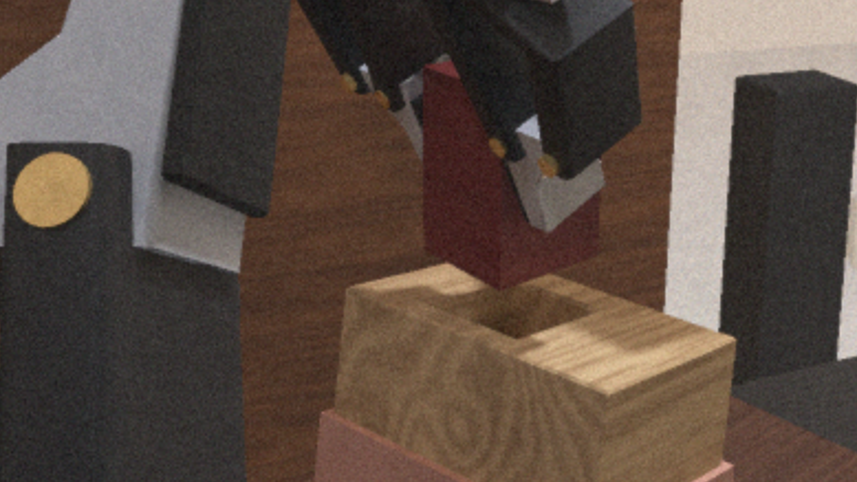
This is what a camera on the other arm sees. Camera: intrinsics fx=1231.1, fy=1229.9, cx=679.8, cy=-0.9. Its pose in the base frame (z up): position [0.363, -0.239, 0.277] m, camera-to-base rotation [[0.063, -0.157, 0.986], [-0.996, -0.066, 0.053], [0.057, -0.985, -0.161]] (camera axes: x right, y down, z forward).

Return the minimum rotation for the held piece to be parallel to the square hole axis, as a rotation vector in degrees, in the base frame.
[4, 8, 0]
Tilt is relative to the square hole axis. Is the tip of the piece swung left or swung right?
It's swung right.
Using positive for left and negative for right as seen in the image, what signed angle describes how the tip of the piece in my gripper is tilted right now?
-5°
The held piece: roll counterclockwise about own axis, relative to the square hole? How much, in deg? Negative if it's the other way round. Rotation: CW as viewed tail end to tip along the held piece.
-9
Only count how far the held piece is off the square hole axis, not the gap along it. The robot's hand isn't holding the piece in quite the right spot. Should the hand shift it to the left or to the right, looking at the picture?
It should shift it to the right.
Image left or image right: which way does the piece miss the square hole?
Image left
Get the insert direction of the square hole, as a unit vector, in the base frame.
[-0.09, 0.05, -0.99]
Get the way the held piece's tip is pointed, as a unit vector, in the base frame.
[0.05, -0.01, -1.00]
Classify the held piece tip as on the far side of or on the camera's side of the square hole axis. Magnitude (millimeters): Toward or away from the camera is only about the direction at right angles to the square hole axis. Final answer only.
2 mm to the camera's side
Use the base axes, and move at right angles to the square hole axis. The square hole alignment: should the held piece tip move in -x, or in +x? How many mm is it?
2 mm +x
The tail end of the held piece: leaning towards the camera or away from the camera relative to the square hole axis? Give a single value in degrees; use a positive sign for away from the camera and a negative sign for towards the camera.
-7
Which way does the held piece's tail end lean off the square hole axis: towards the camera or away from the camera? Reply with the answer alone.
towards
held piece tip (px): (511,252)
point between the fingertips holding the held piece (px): (513,180)
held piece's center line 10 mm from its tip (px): (511,211)
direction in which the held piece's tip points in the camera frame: [-0.04, 0.98, 0.21]
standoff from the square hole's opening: 13 mm
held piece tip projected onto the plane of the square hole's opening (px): (505,307)
